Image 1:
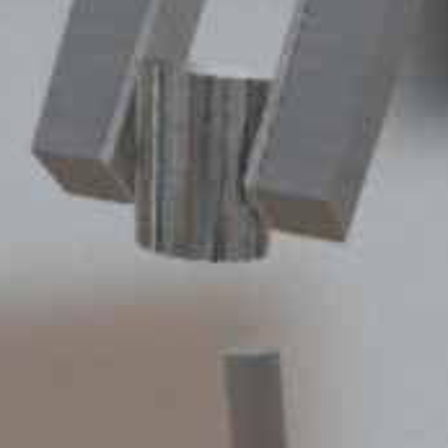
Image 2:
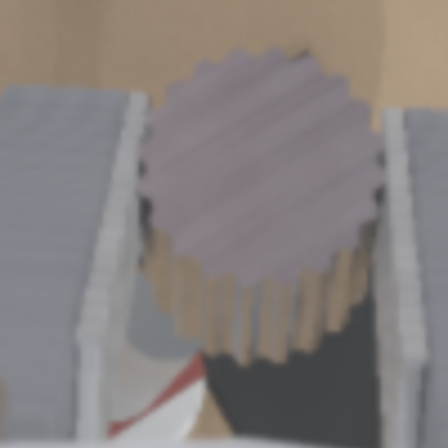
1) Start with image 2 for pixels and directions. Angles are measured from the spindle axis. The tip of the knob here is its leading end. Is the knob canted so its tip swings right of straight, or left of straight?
Right
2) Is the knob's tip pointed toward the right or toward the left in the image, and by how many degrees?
Toward the right, 10°
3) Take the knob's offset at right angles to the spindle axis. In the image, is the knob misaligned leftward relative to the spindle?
No
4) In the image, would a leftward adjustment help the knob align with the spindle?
Yes
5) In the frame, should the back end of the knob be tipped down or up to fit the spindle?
down
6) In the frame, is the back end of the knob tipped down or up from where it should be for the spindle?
up
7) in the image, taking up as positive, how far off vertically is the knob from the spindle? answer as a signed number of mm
+1.8 mm
